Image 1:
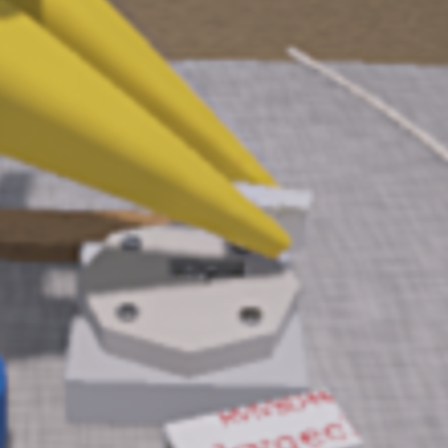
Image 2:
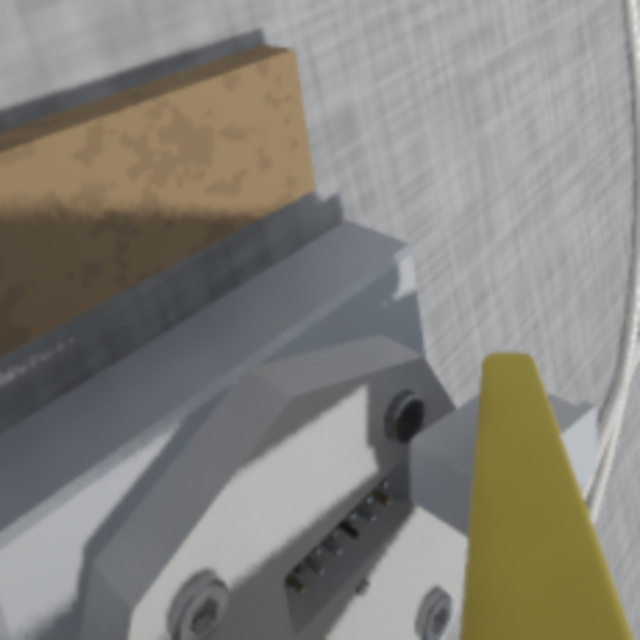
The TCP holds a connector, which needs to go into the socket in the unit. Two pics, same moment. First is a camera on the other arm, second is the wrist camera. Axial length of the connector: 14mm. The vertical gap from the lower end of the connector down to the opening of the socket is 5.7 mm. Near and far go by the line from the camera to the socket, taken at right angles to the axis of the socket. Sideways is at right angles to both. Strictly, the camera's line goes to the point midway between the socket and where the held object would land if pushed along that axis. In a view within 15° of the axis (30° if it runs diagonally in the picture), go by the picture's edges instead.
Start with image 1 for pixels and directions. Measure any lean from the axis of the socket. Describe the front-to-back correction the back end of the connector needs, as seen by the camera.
Leaning toward the camera

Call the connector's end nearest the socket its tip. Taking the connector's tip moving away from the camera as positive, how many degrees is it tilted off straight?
-2°

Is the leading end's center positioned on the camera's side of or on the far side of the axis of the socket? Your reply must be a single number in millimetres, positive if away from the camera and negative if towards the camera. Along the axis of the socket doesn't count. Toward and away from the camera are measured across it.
+8

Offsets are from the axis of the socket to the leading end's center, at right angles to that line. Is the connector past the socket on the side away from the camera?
Yes

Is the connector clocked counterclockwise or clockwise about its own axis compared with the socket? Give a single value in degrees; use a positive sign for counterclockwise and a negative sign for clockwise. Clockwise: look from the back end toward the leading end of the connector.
-12

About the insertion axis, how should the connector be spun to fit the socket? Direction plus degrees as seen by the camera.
CCW 12°

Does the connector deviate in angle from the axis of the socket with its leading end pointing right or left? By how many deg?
0 degrees

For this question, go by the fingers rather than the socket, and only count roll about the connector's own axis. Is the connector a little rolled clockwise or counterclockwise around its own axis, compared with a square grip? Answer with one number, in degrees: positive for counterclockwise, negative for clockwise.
-12

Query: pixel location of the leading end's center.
(265, 240)

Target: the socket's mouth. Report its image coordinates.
(207, 268)

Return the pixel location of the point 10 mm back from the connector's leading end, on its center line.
(268, 208)

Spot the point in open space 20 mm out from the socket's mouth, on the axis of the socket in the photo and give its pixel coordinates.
(210, 206)

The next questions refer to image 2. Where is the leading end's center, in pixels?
(462, 433)

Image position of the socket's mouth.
(354, 540)

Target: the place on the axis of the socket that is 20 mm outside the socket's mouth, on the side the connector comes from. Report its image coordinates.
(475, 634)

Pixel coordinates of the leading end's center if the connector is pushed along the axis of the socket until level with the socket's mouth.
(431, 416)

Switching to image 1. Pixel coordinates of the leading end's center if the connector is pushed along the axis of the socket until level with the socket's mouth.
(263, 257)
